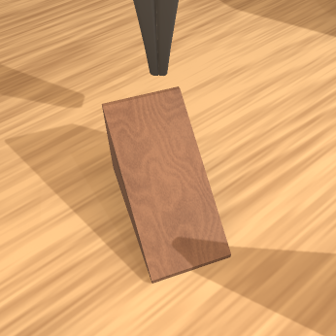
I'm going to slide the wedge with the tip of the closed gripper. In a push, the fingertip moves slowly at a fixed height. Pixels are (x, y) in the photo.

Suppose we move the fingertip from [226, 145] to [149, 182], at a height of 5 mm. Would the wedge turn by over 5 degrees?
Yes.
